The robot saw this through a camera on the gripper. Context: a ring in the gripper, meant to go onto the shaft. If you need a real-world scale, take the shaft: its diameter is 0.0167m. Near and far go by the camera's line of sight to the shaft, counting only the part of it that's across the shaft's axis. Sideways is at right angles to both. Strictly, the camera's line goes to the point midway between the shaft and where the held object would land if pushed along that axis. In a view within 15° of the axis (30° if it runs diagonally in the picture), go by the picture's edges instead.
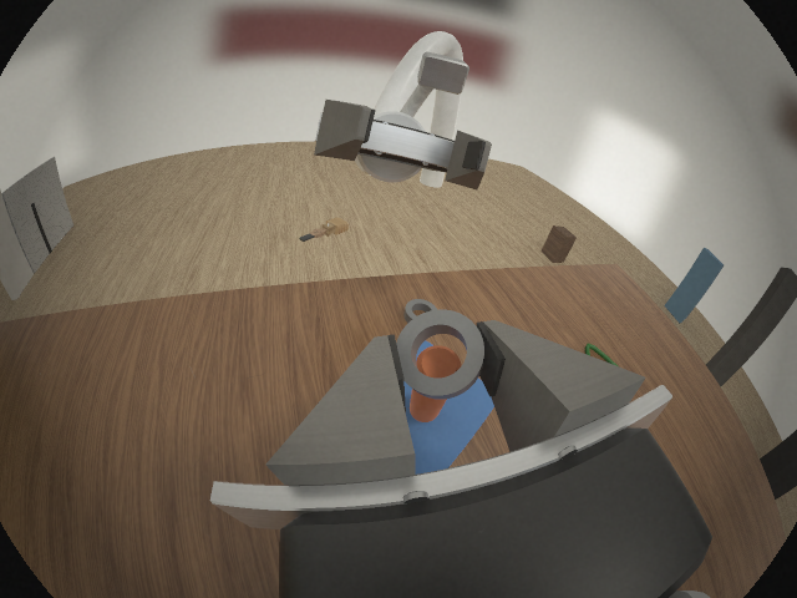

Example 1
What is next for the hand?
Swing the ring's tail end 11 degrees to the right and 13 degrees further from the camera, pivoting on its leading end. Then push it straight on.
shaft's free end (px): (439, 363)
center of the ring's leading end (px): (441, 358)
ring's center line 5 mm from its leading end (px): (439, 353)
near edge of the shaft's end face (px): (434, 379)
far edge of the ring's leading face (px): (451, 320)
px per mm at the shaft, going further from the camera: 2.5
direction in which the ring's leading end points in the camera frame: [0.25, 0.47, 0.85]
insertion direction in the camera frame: [0.00, 0.60, 0.80]
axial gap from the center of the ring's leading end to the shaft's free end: 0.0049 m
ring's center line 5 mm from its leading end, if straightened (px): (443, 351)
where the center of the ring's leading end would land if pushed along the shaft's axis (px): (439, 363)
